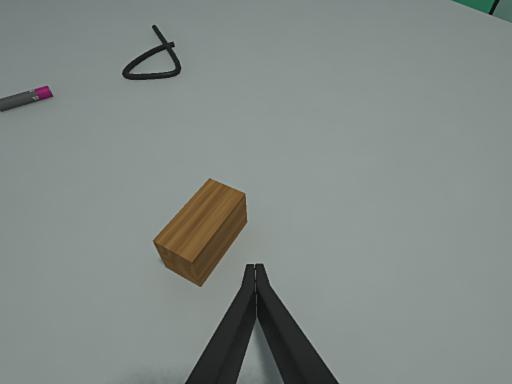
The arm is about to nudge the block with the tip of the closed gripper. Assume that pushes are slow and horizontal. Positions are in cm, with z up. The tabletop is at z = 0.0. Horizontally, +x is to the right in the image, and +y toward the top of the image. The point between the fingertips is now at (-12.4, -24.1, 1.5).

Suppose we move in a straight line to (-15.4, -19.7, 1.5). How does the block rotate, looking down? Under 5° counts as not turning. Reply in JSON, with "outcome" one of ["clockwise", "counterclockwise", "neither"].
{"outcome": "counterclockwise"}
